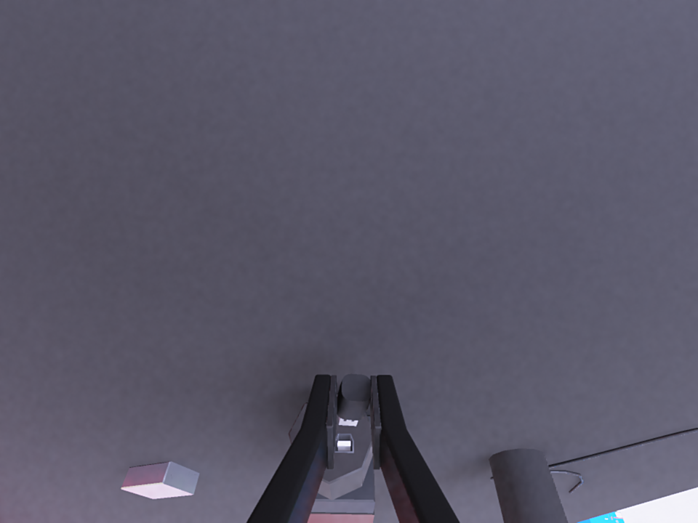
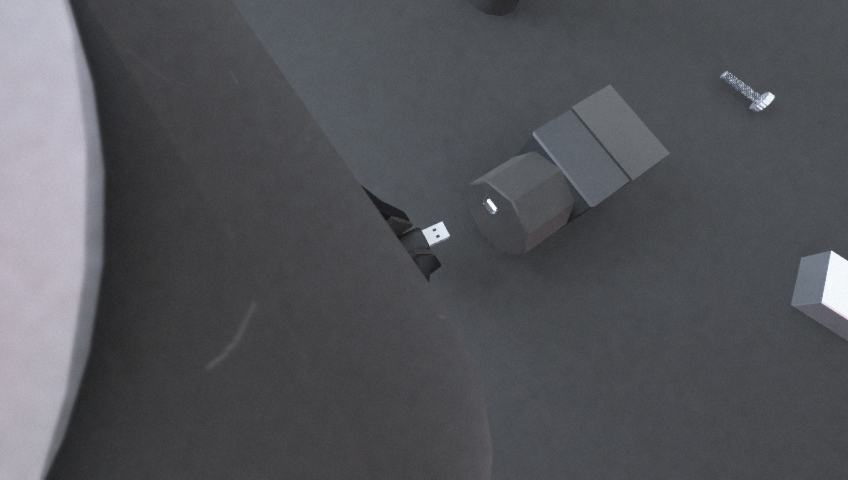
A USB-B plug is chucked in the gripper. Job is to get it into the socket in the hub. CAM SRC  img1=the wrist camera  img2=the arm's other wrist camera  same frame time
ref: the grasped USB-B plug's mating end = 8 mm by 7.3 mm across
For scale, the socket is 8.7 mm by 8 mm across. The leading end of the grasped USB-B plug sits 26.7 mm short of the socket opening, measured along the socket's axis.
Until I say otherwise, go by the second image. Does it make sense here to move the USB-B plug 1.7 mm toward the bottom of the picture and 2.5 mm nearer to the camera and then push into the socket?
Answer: Not yet. Tilt the USB-B plug's tail end 8° toward the bottom of the picture, pivoting on its tip. Then make that move, and push it straight in.
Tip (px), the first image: (347, 417)
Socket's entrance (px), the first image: (344, 442)
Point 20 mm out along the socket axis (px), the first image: (343, 428)
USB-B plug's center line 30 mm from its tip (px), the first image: (356, 387)
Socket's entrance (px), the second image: (489, 205)
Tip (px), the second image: (444, 230)
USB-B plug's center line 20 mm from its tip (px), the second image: (408, 247)
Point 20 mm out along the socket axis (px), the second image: (459, 225)
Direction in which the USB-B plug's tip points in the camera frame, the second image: [0.87, -0.40, 0.28]
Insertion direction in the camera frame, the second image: [0.80, -0.51, 0.31]
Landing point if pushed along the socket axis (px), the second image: (486, 204)
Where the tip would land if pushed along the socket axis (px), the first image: (348, 438)

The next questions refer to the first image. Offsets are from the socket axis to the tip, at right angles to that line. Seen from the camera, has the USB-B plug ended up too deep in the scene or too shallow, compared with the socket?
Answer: Too deep

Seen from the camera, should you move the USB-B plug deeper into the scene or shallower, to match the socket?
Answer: Shallower
